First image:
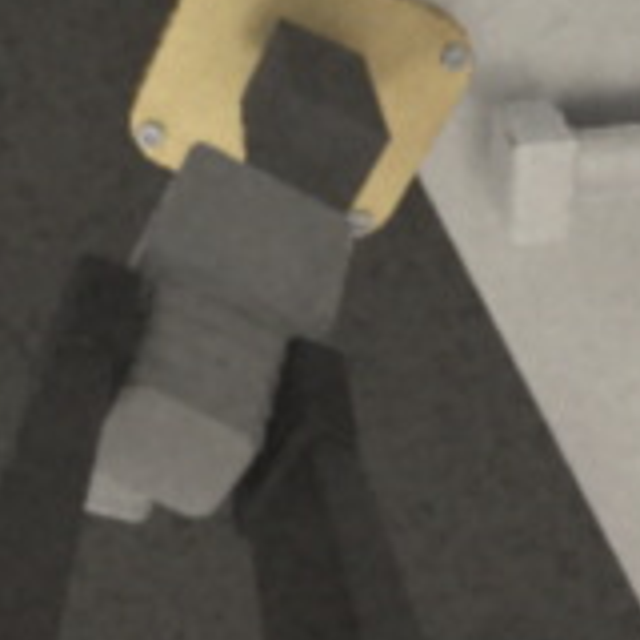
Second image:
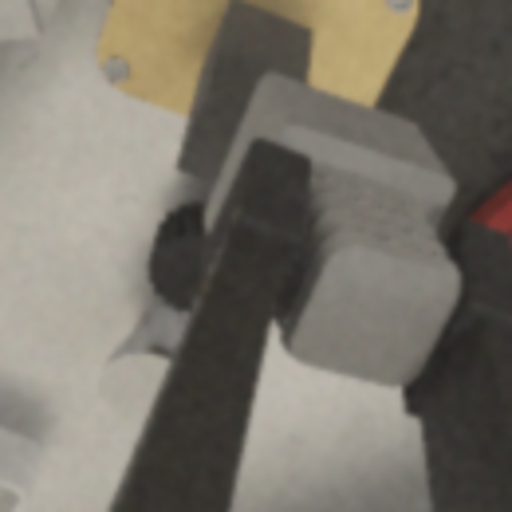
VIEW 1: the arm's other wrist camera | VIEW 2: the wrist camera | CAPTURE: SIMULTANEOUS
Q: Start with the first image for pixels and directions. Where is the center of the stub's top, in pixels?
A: (318,164)
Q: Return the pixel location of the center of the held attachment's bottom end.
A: (238,244)
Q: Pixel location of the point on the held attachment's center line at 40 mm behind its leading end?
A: (183,406)
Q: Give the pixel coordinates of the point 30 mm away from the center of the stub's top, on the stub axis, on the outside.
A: (335,246)
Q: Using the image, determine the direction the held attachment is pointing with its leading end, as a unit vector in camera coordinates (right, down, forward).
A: [0.23, -0.65, 0.72]
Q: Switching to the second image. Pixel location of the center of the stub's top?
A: (238,148)
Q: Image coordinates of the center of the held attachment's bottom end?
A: (310,173)
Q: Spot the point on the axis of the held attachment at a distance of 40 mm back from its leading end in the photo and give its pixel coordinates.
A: (360,285)
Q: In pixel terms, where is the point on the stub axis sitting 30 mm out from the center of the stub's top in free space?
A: (222,239)
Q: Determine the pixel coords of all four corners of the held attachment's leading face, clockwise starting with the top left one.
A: (263,68), (420,124), (352,268), (199,222)
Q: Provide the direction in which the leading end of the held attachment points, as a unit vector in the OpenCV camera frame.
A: [-0.21, -0.47, 0.86]
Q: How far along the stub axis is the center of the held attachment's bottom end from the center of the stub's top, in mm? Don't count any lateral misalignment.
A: 18 mm
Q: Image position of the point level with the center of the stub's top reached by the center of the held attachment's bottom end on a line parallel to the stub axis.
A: (314,120)
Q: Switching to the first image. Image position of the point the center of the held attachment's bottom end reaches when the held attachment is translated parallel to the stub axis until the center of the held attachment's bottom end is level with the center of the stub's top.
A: (235,195)
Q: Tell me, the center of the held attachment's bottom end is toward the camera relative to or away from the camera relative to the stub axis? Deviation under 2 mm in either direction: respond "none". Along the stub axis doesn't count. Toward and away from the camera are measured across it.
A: away
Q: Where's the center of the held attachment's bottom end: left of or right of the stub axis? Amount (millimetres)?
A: left, 15 mm
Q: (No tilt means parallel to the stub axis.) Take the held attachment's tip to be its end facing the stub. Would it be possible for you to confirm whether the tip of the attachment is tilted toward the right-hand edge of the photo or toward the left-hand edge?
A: It is tilted toward the right-hand edge.
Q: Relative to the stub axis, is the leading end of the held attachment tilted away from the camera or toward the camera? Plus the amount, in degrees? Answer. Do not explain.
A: toward, 5.1 deg
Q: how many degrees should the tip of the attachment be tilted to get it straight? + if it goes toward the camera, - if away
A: -5.1°
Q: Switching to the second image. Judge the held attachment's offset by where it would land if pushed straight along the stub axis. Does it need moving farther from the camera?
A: Yes.
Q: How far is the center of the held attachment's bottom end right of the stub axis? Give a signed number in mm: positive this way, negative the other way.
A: +13
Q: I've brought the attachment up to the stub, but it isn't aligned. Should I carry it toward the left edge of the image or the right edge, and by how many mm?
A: The left edge, 13 mm
